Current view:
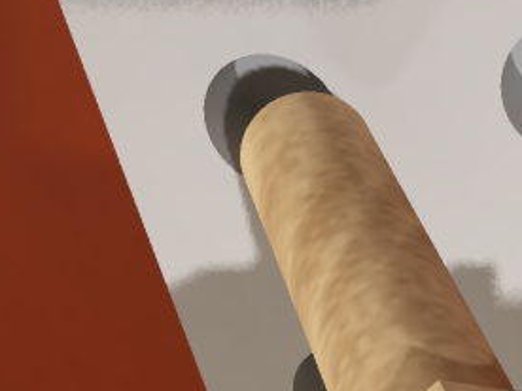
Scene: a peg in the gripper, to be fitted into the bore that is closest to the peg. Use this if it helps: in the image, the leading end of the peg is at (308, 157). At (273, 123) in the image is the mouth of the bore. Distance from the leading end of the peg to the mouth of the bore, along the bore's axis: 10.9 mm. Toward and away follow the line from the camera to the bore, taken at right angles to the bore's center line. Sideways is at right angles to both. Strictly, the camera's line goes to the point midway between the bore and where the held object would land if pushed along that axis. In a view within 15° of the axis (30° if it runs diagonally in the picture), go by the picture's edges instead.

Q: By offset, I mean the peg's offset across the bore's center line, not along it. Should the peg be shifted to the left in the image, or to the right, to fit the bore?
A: It should be shifted to the left.
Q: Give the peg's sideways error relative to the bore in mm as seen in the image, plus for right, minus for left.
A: +5.0 mm
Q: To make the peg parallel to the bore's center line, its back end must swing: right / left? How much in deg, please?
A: Left, 20°
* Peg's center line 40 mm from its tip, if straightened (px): (234, 338)
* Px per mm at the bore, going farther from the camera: 7.5
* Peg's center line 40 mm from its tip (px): (397, 345)
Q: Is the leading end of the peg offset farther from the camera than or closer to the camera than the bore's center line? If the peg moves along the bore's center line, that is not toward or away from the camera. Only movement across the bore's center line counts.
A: Closer
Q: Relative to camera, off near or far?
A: Near
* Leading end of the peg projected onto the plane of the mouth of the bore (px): (323, 119)
